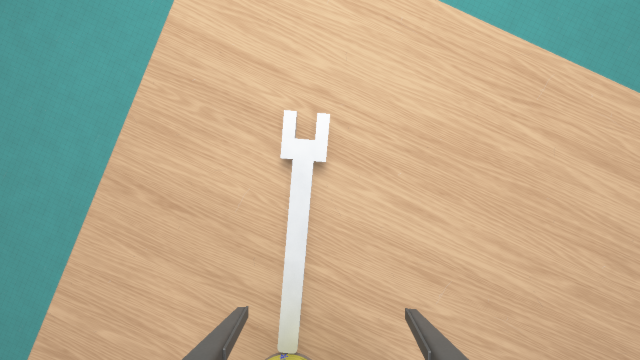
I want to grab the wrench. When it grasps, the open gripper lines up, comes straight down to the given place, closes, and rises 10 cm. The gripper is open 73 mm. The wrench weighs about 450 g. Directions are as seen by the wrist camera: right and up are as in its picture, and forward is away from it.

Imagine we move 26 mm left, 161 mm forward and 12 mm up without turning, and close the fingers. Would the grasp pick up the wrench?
Yes.

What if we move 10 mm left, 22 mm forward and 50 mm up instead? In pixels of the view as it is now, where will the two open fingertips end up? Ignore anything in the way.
(239, 202) and (376, 203)

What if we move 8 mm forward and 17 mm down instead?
(252, 338) and (400, 339)
